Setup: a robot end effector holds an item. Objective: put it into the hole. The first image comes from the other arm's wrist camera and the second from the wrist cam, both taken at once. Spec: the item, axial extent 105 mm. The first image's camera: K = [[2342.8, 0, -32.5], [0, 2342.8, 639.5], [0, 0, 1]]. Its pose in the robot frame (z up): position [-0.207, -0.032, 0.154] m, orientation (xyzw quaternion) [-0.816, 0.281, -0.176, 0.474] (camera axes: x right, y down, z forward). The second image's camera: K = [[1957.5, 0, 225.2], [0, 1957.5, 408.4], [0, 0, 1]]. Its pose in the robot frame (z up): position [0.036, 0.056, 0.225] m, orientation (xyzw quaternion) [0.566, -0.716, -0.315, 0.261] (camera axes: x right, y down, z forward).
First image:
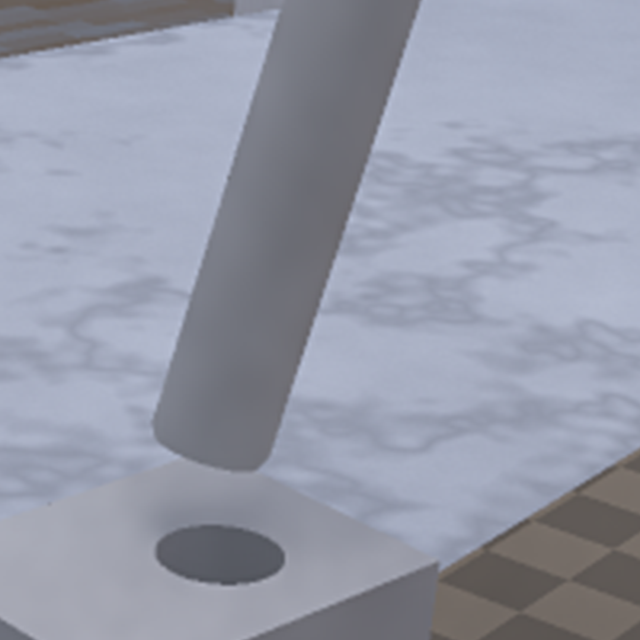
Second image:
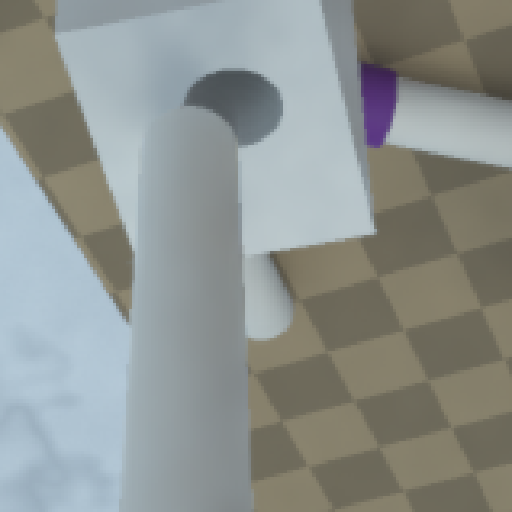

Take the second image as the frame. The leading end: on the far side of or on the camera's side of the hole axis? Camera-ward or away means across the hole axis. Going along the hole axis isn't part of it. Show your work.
The second image: leading end at [189, 147], hole at [233, 109]
The first image: leading end at [207, 450], hole at [219, 554]
Let g be the gap along the axis, d the offset away from the second image's camera, and s the offset to the right in the second image
s ≈ -4.4 mm
In the second image it looks 3.6 mm out along the axis: 0.64 g + 0.77 d + 0.01 s = 3.6
In the first image it looks 8.0 mm out along the axis: 0.89 g - 0.25 d - 0.38 s = 8.0
Solving: g = 6.8 mm, d = -1.0 mm
=> Camera's side
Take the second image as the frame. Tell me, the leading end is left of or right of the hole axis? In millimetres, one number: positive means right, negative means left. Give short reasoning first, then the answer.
Leading end at [189, 147], hole at [233, 109]
Gap along the axis ≈ 6.9 mm
Pushed straight in, it lands at [189, 102]
Its miss has a component of 43.5 px left
Scale that way ≈ 9.95 px/mm
Offset = 43.5 / 9.95 = 4.4 mm
=> -4.4
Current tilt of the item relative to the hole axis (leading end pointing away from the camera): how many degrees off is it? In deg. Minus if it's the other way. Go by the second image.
16
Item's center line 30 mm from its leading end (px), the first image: [328, 73]
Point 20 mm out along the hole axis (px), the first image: [239, 313]
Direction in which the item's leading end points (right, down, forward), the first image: [-0.26, 0.89, 0.36]
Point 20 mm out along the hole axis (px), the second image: [237, 246]
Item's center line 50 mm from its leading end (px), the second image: [186, 426]
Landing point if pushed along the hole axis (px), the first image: [200, 529]
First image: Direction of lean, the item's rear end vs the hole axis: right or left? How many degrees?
Right, 13°
